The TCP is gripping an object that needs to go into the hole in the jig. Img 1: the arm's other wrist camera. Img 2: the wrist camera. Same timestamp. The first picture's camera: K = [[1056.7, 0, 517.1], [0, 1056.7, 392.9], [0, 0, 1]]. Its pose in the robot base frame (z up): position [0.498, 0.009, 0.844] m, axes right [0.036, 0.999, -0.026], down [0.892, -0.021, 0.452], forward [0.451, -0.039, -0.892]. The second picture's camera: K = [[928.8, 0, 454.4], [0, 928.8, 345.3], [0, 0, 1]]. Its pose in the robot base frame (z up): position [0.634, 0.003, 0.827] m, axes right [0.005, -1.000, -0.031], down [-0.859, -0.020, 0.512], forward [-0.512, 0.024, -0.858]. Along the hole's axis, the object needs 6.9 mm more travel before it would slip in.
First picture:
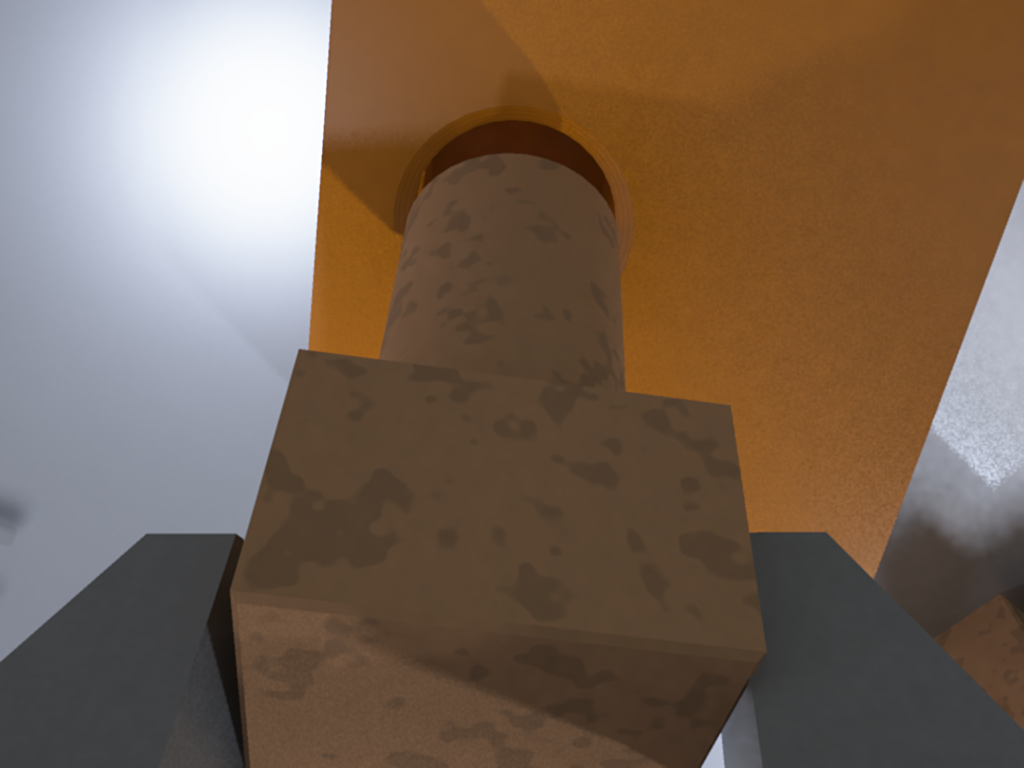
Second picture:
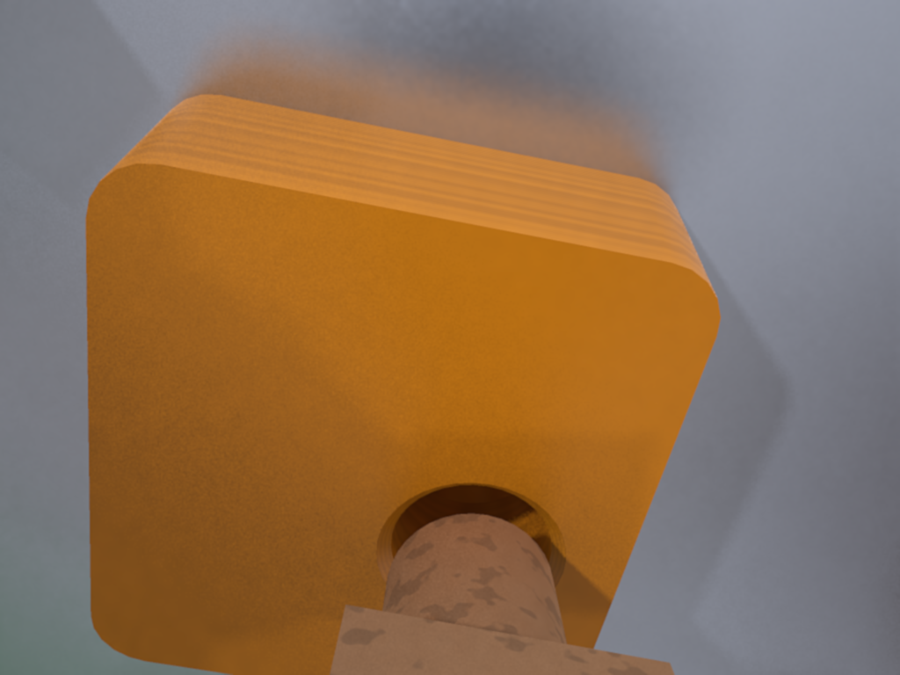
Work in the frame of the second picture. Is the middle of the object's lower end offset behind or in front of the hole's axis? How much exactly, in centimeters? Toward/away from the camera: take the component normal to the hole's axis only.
0.00 cm
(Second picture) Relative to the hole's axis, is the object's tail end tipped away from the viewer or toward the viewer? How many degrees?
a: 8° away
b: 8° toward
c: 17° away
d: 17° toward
d
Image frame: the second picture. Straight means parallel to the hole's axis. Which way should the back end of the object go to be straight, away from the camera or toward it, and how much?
Away from the camera, 17 degrees.
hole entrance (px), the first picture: [513, 228]
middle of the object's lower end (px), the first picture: [511, 247]
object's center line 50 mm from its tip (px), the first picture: [482, 633]
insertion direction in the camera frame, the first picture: [0.03, -0.45, 0.89]
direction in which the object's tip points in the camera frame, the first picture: [0.04, -0.70, 0.72]
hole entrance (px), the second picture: [470, 557]
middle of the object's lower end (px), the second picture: [470, 591]
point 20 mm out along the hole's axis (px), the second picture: [468, 665]
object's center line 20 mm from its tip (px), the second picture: [472, 672]
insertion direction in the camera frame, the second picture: [0.03, -0.51, 0.86]
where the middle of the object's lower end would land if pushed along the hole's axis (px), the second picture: [470, 557]
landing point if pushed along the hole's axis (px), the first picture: [513, 227]
